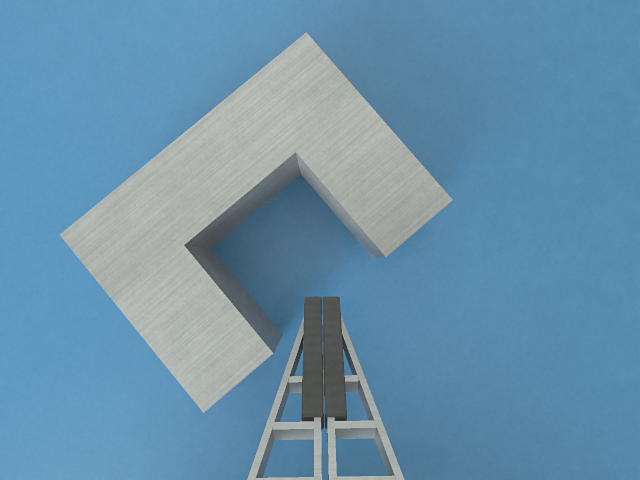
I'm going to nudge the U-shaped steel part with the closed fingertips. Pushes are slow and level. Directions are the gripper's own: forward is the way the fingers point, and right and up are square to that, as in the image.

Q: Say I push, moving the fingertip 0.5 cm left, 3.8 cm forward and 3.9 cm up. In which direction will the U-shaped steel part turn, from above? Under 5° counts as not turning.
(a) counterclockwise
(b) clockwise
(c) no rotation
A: a

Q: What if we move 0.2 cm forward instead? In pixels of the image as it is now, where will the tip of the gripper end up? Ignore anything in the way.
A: (322, 297)
